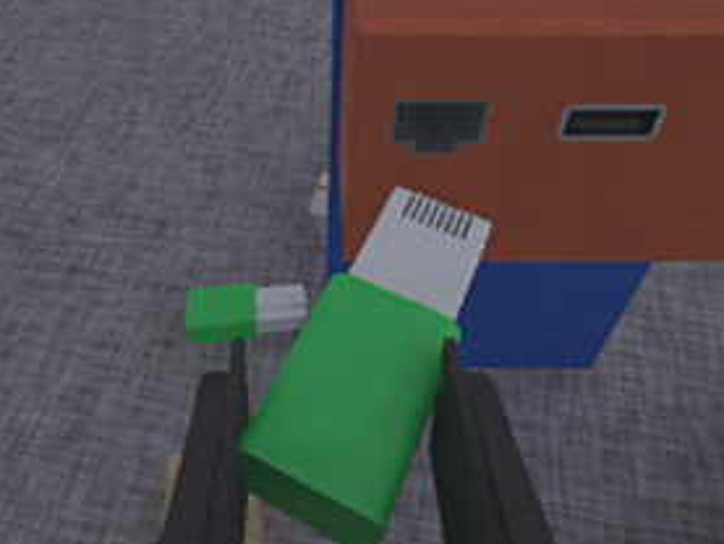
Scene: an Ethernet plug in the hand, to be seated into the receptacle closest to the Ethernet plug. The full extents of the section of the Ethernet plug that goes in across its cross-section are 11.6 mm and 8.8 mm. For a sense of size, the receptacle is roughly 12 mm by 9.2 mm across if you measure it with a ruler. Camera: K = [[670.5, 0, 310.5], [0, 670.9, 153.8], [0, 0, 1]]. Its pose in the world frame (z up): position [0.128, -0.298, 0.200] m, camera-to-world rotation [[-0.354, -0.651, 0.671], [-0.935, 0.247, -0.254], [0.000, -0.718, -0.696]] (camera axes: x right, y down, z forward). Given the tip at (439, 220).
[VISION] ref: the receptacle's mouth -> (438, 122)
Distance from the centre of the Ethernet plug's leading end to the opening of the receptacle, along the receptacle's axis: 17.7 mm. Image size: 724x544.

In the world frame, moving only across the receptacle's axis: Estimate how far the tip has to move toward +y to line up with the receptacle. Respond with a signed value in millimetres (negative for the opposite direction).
-2
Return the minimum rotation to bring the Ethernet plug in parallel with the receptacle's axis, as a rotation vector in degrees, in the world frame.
[1, 1, 27]
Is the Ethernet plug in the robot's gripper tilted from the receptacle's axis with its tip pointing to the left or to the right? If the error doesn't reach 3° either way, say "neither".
Right
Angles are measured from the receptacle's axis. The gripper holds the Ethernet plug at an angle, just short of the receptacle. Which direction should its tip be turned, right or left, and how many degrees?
Left, 26 degrees
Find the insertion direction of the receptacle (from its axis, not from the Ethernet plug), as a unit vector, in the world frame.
[0.94, -0.35, 0.00]
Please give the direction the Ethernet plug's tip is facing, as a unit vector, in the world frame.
[0.68, -0.74, 0.03]
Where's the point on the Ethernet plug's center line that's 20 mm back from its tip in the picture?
(373, 360)
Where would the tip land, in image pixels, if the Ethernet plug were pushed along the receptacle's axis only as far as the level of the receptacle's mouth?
(421, 122)
